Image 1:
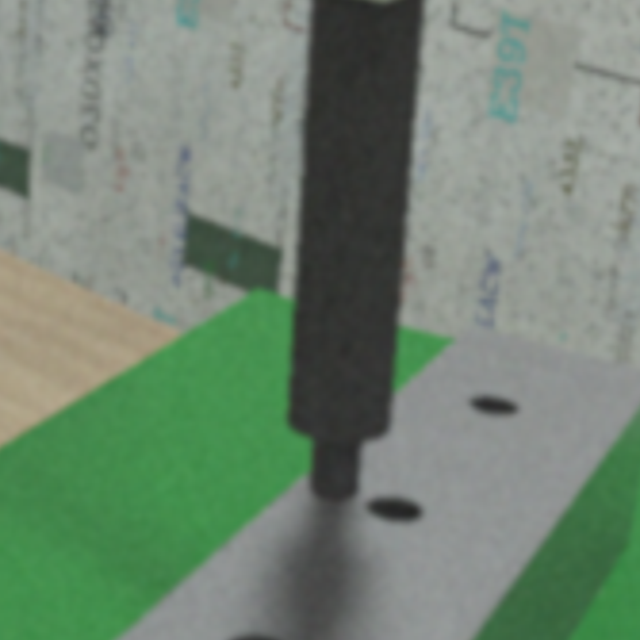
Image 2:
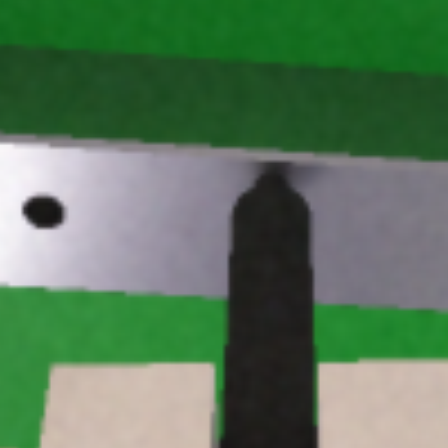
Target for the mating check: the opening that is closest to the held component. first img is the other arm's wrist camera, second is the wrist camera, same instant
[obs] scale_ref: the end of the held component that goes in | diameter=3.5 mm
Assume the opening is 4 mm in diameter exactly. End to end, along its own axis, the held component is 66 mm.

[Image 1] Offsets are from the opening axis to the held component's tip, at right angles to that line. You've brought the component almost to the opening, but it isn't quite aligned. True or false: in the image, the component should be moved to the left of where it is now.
False
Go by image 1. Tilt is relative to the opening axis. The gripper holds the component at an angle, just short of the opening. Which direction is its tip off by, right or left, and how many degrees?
Right, 2 degrees
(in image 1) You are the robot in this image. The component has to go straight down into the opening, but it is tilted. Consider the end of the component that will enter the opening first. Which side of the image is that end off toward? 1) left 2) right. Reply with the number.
2
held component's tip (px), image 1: [334, 490]
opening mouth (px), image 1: [395, 509]
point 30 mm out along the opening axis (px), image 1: [451, 76]
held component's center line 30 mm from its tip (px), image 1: [364, 58]
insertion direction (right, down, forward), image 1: [-0.10, 0.93, 0.35]
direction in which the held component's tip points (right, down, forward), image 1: [-0.06, 0.94, 0.34]
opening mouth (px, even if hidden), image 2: [271, 225]
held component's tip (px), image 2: [271, 188]
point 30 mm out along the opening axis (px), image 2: [270, 445]
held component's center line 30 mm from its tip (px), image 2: [269, 393]
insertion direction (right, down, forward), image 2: [-0.02, -0.65, 0.76]
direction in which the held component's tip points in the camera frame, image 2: [-0.02, -0.62, 0.79]
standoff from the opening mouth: 0 mm
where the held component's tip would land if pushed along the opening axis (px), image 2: [271, 186]
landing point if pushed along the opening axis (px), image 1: [333, 493]
